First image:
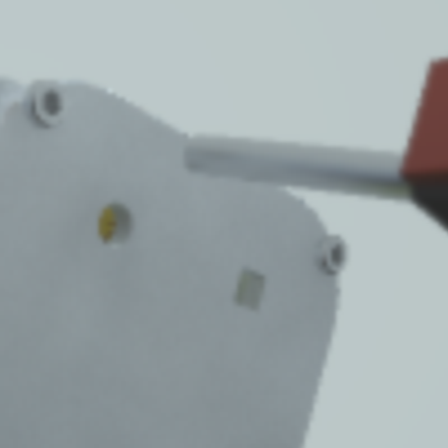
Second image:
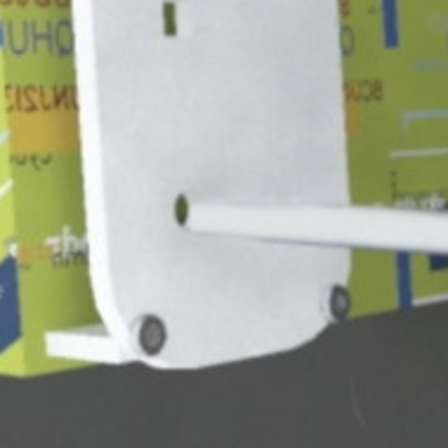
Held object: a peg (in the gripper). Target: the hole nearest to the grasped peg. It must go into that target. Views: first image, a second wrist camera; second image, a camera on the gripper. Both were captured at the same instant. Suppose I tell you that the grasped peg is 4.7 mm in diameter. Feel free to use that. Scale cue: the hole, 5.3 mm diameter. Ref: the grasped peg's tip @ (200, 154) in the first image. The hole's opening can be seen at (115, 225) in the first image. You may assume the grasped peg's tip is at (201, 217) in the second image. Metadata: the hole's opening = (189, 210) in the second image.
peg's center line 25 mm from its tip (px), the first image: (360, 172)
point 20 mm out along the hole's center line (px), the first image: (241, 229)
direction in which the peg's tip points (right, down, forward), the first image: [-0.52, -0.08, 0.85]
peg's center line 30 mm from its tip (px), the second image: (427, 231)
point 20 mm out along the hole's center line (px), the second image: (305, 206)
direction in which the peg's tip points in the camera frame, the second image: [-0.70, -0.06, 0.72]
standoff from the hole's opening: 11.3 mm
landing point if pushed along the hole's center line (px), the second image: (139, 218)
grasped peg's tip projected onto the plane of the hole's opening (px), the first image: (131, 155)
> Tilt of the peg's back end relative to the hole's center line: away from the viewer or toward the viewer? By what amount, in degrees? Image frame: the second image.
away, 7°
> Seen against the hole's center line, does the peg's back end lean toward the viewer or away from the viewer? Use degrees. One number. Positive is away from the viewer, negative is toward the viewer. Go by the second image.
7
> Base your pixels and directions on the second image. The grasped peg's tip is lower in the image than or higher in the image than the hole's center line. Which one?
lower
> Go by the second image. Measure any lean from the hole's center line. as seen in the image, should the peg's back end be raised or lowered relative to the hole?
it should be raised.
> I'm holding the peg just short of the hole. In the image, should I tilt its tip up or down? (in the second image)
Down
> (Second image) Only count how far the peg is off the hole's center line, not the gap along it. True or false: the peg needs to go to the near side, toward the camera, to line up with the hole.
False
